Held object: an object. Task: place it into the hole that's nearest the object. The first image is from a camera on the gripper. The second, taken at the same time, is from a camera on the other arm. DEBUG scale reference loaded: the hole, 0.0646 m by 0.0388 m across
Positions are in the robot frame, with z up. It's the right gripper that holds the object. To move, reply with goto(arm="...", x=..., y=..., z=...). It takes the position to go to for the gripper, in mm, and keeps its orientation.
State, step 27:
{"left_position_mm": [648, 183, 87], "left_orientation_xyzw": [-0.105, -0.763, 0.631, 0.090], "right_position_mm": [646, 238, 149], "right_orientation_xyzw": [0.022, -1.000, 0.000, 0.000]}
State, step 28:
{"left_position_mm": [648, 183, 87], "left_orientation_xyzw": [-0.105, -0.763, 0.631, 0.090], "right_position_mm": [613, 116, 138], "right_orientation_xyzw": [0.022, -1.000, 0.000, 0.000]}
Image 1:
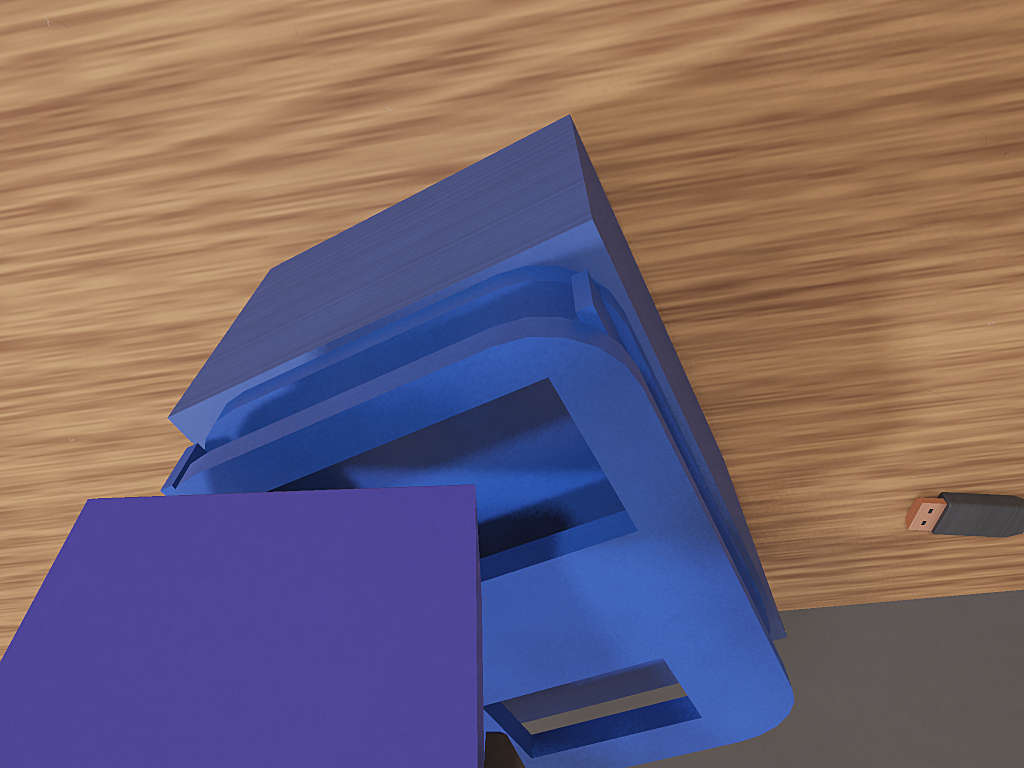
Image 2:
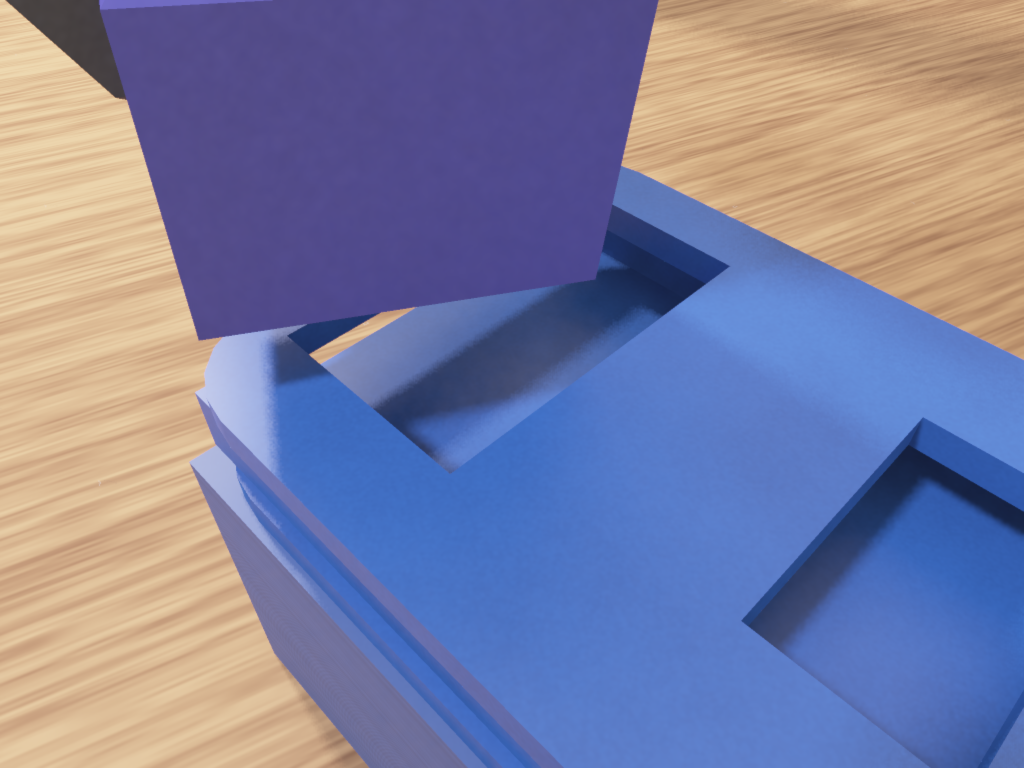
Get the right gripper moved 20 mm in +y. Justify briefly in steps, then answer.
Now at [613, 116, 138]
Move by [0, 20, 0]
x: 613 + 0 = 613
y: 116 + 20 = 136
z: 138 + 0 = 138
So: goto(arm="right", x=613, y=136, z=138)
